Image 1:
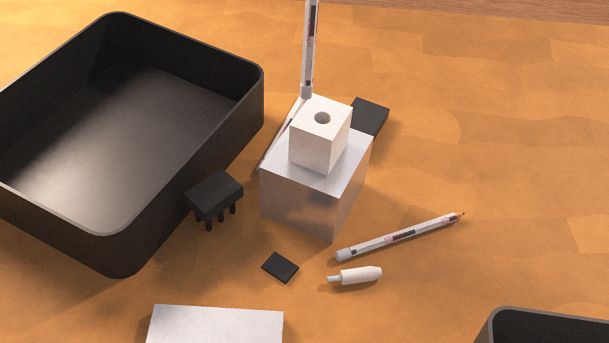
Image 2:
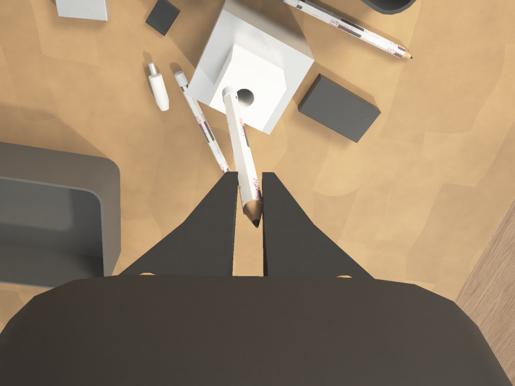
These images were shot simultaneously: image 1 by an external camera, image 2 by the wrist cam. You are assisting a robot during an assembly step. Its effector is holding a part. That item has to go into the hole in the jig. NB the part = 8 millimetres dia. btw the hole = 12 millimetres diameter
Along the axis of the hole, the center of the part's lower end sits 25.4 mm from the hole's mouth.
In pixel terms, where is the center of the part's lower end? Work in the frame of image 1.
[305, 97]
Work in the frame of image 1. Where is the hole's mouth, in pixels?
[322, 117]
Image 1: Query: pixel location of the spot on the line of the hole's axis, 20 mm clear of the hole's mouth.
[324, 96]
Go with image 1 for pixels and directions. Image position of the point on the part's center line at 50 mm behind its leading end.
[310, 27]
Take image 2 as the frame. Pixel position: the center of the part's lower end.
[229, 92]
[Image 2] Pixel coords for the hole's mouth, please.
[244, 98]
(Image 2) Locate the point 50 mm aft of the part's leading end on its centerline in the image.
[237, 134]
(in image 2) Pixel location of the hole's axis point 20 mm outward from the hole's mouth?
[243, 111]
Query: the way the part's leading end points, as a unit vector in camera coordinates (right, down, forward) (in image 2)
[-0.13, -0.57, 0.81]
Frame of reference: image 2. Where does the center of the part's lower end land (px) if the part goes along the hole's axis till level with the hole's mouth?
[231, 76]
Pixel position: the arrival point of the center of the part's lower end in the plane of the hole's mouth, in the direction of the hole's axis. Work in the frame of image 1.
[303, 125]
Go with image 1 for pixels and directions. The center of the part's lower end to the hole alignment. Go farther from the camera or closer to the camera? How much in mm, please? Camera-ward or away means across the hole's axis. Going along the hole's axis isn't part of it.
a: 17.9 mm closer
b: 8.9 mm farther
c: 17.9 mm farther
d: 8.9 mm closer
b
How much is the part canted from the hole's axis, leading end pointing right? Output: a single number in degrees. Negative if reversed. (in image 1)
0
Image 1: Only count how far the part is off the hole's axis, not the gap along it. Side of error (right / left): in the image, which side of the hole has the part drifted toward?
Left
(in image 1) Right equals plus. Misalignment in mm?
-12.4 mm
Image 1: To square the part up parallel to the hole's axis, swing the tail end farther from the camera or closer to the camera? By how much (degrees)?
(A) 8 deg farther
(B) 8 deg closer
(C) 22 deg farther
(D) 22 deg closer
B
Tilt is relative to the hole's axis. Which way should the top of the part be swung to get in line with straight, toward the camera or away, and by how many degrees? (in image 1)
Toward the camera, 8°
